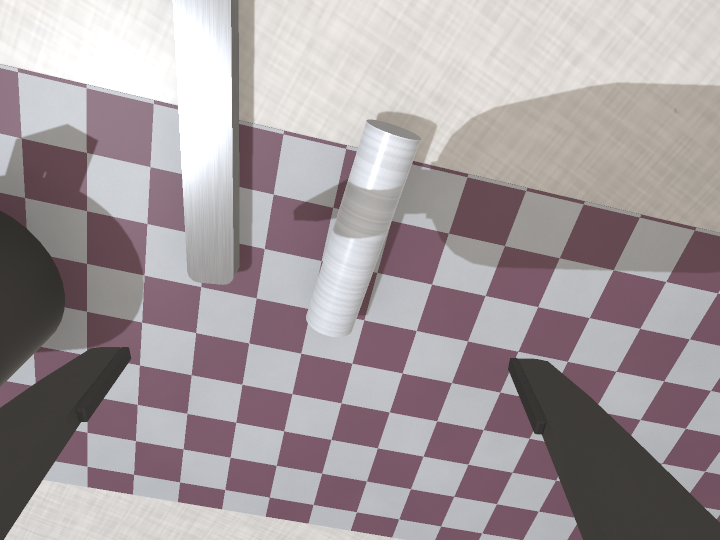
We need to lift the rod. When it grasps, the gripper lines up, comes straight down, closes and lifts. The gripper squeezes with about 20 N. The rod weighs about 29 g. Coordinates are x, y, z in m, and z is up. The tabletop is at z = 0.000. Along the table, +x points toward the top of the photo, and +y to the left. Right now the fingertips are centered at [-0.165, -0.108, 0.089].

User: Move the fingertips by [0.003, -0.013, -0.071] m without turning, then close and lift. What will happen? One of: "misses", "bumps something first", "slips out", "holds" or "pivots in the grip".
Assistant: slips out

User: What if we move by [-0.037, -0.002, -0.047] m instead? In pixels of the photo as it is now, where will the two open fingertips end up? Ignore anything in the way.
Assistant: [203, 360] and [471, 367]

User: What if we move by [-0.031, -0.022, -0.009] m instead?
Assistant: [229, 418] and [558, 427]
